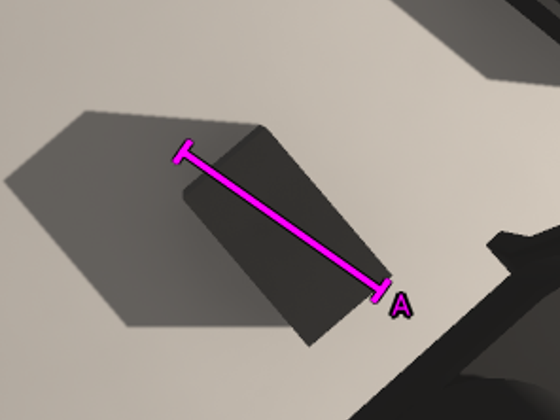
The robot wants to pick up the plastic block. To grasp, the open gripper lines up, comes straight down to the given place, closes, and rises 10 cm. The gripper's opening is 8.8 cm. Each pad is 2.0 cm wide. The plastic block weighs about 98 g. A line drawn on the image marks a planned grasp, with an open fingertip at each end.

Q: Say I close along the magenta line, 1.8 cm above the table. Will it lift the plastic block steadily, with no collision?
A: Yes.
